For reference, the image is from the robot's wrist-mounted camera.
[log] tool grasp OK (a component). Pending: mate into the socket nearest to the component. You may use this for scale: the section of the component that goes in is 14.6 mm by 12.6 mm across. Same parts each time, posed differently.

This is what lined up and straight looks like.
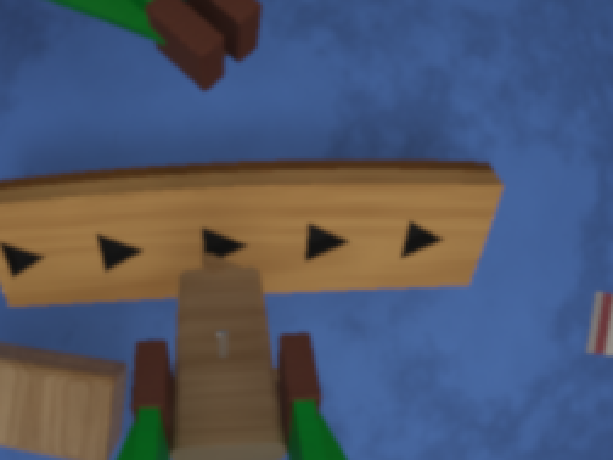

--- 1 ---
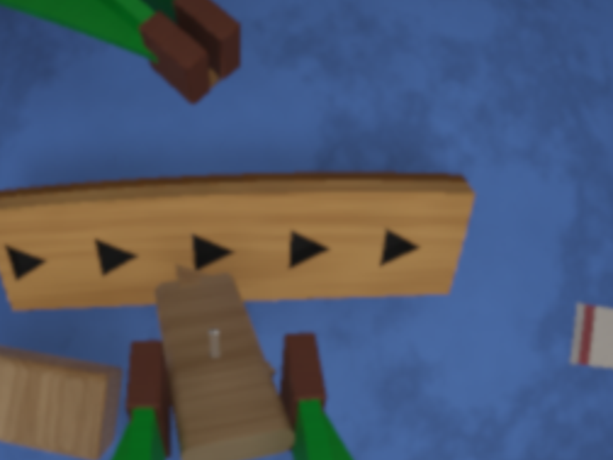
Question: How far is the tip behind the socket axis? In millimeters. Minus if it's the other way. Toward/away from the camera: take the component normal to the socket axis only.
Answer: -4
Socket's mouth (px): (207, 252)

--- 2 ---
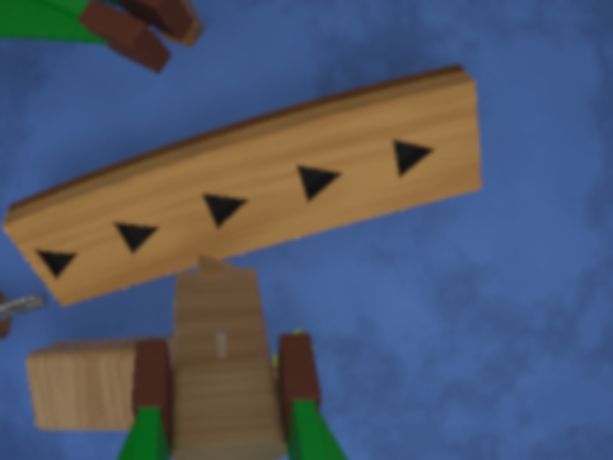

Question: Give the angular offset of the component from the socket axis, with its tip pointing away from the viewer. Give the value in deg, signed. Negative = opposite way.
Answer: 0

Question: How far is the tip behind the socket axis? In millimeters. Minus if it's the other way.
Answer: 1
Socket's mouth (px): (222, 207)
